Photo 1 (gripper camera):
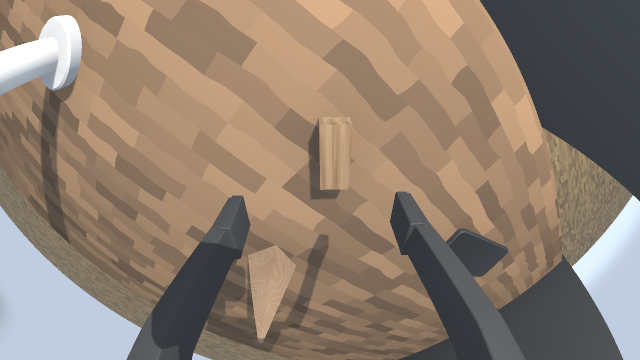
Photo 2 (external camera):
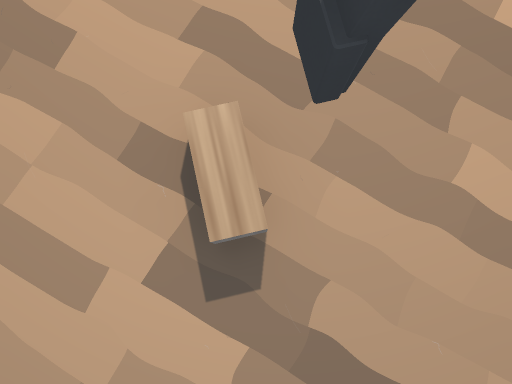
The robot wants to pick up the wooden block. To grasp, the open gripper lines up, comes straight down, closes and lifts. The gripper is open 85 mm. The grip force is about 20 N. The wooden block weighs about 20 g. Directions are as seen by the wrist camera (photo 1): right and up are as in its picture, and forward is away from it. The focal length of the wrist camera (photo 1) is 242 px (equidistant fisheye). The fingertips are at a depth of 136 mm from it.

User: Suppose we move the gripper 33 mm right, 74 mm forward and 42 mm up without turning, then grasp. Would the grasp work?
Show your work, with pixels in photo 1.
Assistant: Open fingertips: [309, 152] and [403, 151]
Their height above the table: 9 mm
Way in: clear.
The fingers overlap it by 12 mm from their tips.
Width at the pads: 25 mm
Once gripped, the pads press on it head-on.
Weight: about 20 g
Center of mass: [334, 153], 1 mm horizontally from the middle of where it's gripped
The pads can hold that.
Answer: Yes

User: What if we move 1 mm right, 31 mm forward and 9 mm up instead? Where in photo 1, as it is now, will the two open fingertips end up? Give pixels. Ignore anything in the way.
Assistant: [261, 192] and [381, 189]

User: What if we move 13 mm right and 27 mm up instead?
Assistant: [268, 163] and [413, 161]
